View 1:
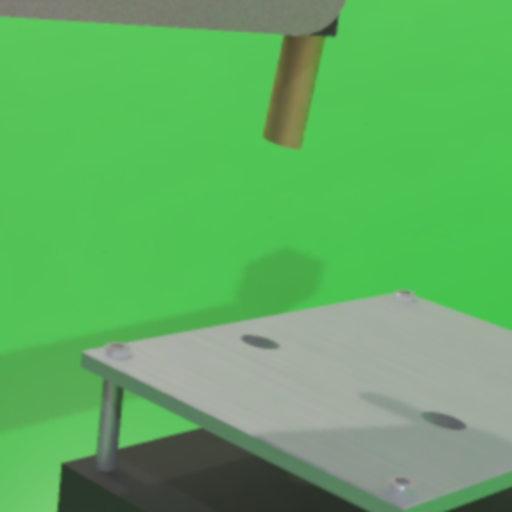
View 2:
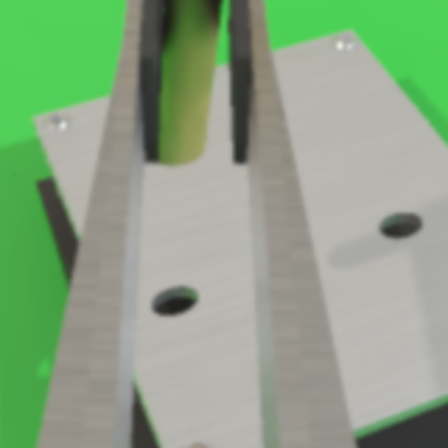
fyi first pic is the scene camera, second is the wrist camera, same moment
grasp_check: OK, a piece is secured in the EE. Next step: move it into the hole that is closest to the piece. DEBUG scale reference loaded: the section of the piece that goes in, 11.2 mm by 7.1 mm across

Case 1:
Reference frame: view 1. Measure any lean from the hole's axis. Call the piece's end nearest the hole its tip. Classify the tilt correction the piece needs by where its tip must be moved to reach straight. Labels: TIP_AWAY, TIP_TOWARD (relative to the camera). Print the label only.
TIP_TOWARD

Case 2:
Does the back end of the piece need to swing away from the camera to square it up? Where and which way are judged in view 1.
Yes

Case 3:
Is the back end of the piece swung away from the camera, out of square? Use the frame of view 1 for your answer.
No

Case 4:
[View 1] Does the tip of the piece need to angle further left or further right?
Further right

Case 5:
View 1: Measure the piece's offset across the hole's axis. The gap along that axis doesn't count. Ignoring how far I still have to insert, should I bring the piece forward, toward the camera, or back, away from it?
I should bring it back.
